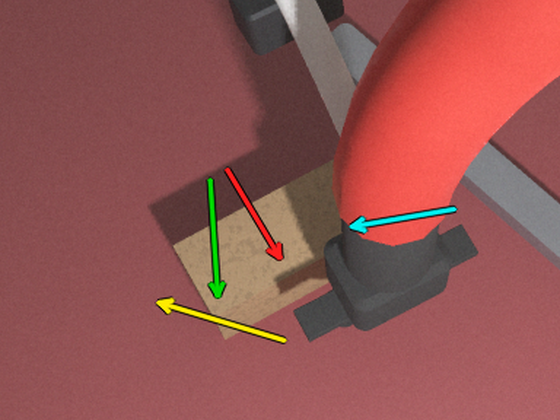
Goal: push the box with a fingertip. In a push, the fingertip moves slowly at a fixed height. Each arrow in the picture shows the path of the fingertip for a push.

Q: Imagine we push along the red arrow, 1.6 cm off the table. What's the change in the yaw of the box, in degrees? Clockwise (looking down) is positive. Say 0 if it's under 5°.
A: 0
